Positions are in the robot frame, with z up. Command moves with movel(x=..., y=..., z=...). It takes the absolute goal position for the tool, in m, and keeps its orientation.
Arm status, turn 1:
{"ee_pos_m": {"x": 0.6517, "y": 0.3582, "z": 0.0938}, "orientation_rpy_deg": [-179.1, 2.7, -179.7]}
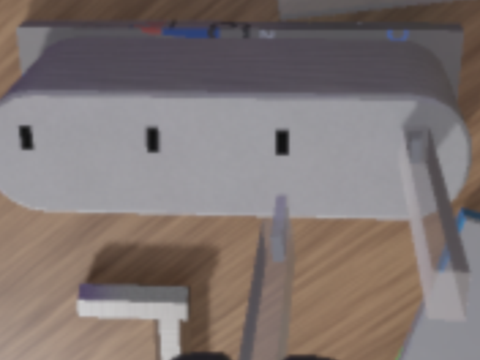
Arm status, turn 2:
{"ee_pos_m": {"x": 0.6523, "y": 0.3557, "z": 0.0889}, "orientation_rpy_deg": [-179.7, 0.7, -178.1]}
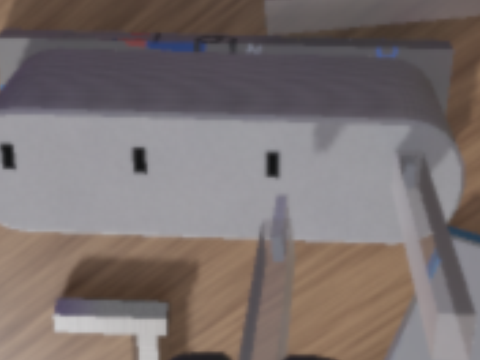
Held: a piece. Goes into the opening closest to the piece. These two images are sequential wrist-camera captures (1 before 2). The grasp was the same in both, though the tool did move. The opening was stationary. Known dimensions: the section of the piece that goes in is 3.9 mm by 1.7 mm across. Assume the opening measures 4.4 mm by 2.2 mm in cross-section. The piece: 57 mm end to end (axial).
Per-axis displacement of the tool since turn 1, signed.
{"x": 0.0006, "y": -0.0025, "z": -0.0049}

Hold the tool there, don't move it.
movel(x=0.6523, y=0.3557, z=0.0889)
